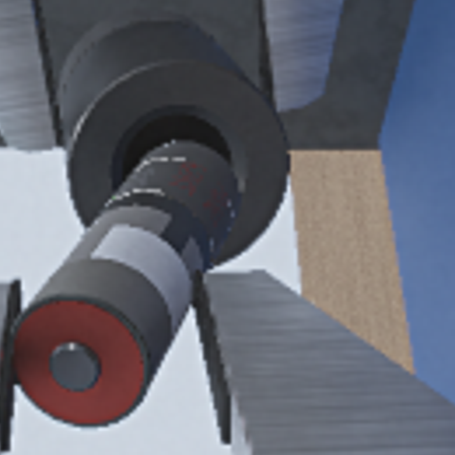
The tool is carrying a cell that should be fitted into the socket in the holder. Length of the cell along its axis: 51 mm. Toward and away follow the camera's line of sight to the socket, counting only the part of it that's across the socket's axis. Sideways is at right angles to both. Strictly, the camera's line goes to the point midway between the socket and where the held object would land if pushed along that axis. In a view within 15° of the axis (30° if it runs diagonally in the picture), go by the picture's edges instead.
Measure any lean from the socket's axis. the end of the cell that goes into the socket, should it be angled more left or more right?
left

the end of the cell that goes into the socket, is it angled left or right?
right

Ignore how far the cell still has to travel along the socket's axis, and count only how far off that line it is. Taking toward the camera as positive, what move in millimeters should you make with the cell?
1.3 mm

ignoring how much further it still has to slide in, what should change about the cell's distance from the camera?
make it closer

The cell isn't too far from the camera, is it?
Yes, it is.
